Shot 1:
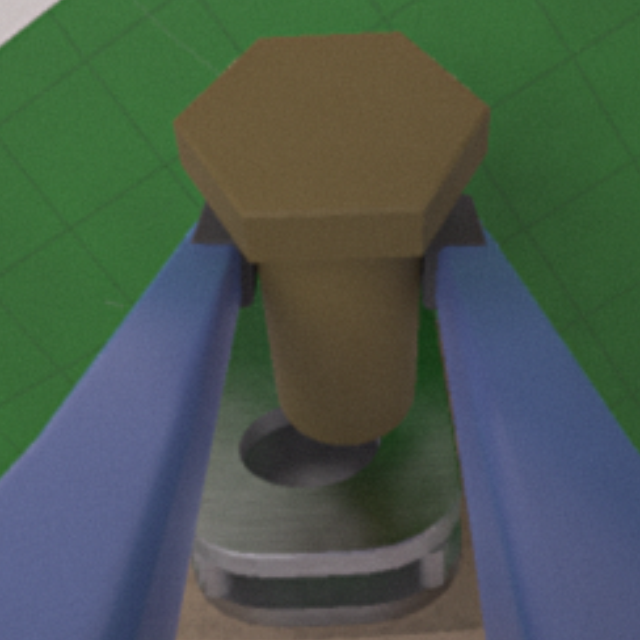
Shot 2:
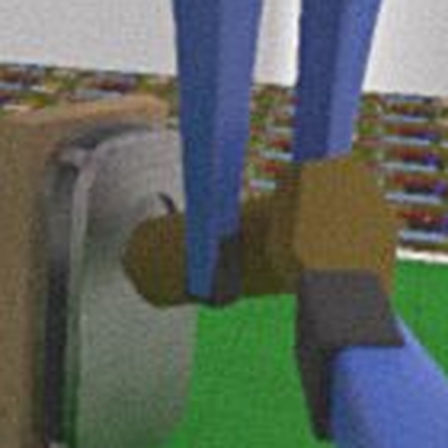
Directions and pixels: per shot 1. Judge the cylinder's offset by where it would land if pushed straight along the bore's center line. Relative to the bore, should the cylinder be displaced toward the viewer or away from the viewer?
Toward the viewer

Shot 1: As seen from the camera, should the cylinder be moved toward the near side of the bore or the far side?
near

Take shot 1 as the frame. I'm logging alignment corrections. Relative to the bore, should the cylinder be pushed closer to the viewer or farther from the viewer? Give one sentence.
It should be pushed closer to the viewer.

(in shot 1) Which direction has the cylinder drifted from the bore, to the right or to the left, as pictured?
It has drifted to the right.

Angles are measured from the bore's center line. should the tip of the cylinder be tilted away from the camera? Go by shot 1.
no

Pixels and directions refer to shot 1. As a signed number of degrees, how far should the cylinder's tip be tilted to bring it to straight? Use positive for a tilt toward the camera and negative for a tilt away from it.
+21°

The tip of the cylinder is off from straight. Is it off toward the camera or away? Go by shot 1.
away
